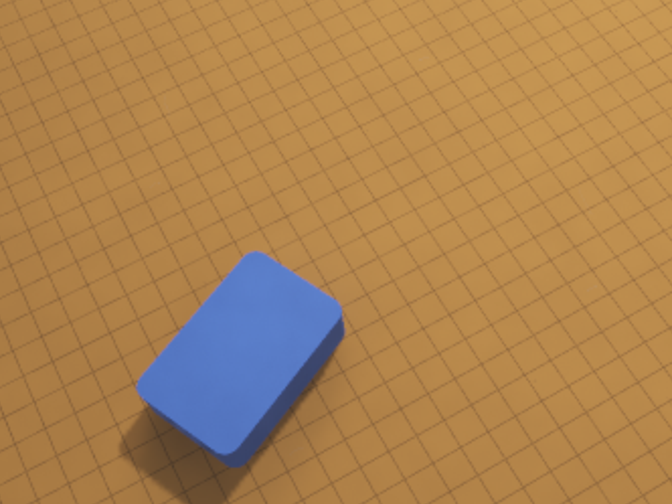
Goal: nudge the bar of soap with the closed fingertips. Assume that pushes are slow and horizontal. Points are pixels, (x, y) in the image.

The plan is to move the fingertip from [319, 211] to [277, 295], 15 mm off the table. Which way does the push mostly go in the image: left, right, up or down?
down

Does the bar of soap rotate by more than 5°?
No.
